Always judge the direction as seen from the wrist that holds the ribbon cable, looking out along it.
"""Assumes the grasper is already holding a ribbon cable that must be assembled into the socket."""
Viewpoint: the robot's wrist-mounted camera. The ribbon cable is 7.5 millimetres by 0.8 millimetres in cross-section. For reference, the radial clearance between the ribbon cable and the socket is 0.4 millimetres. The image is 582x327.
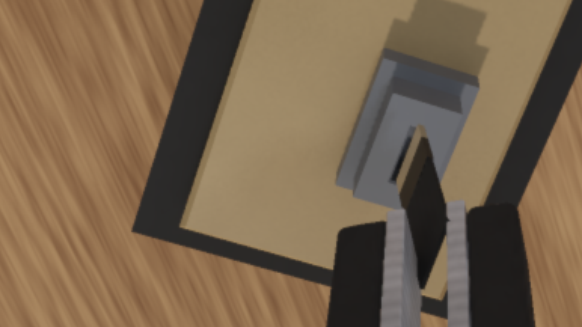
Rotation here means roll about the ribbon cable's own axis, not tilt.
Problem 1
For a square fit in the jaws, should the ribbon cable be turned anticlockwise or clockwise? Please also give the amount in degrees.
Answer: 31 degrees anticlockwise
